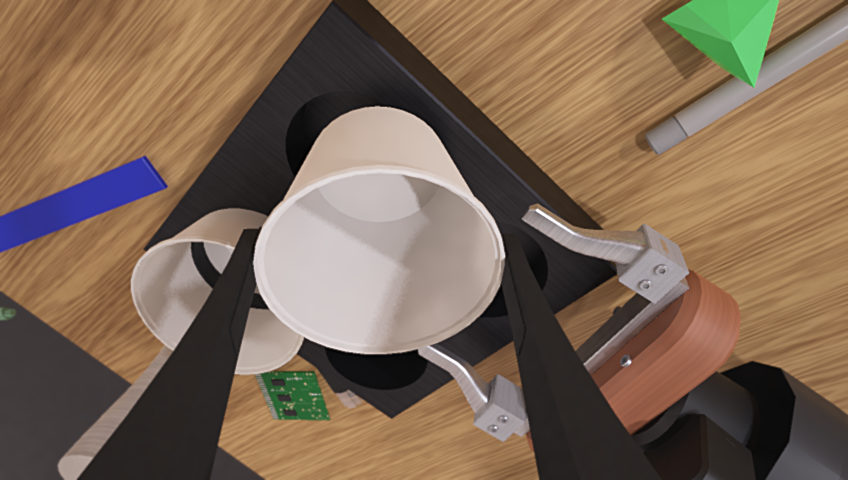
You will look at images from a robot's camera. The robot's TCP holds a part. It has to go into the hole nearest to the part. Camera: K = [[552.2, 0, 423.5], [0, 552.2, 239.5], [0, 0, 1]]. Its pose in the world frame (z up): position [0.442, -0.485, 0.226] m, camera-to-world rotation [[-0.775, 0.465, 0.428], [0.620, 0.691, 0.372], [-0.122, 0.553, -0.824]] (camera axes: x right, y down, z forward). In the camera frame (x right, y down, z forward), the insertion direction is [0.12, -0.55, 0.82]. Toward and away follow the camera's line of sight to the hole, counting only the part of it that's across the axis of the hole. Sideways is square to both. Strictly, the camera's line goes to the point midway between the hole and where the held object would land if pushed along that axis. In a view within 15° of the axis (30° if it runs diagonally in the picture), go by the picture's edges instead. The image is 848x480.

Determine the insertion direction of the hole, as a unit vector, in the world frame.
[0.00, 0.00, -1.00]
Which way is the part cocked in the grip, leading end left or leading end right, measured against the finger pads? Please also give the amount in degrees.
Left, 2°
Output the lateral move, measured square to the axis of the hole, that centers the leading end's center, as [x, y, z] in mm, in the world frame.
[11.9, -7.4, 0.0]
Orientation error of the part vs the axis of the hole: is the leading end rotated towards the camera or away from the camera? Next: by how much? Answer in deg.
0°
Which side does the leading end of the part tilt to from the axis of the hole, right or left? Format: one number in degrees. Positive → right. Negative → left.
-13
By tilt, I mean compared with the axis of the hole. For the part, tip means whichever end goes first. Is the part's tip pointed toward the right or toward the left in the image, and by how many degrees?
Toward the left, 13°
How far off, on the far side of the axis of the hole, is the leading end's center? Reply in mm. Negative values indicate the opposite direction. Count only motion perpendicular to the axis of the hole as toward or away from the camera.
-7.6
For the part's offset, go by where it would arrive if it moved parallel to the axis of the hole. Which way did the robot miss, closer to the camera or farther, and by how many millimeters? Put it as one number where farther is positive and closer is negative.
-7.6 mm
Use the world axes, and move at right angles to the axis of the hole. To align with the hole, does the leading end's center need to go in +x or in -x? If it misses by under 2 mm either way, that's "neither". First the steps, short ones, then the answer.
Move right ≈ -11.8 mm, along [-0.42, 0.91, 0.00]
Move away from the camera ≈ 7.6 mm, along [0.91, 0.42, 0.00]
x: -11.8 × -0.42 + 7.6 × 0.91 = 11.9 mm
Answer: +x
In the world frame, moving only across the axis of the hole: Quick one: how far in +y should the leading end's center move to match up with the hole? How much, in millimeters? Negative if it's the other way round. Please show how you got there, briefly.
Move right ≈ -11.8 mm, along [-0.42, 0.91, 0.00]
Move away from the camera ≈ 7.6 mm, along [0.91, 0.42, 0.00]
y: -11.8 × 0.91 + 7.6 × 0.42 = -7.5 mm
Answer: -7.5
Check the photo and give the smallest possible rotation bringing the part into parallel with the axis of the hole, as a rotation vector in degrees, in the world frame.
[12, 5, 0]
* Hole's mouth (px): (350, 156)
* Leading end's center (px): (378, 169)
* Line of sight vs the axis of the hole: 29°
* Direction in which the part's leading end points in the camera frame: [-0.08, -0.64, 0.77]
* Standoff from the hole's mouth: 12.3 mm
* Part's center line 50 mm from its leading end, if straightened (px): (347, 243)
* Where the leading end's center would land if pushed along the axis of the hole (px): (384, 155)
